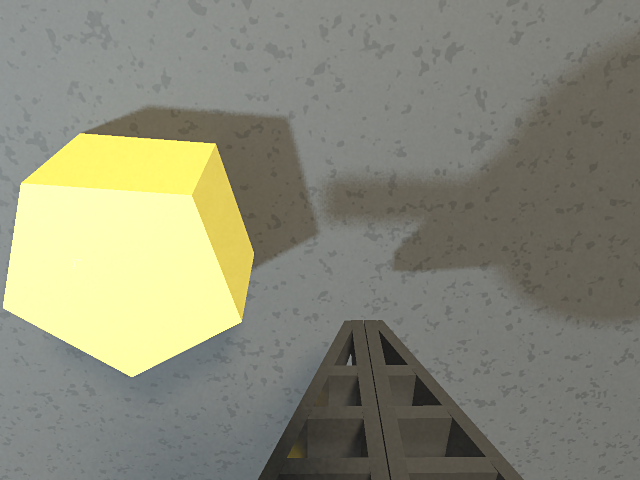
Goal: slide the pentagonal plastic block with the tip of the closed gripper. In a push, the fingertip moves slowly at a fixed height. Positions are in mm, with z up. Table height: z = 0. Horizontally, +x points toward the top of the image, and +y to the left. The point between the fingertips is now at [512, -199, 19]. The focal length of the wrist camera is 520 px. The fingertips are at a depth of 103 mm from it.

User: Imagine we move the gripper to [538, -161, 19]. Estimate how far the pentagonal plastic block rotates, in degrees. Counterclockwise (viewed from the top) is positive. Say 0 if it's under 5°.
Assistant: 22

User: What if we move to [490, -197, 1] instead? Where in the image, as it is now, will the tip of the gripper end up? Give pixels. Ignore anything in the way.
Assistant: [345, 351]

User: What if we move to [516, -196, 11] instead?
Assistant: [343, 292]
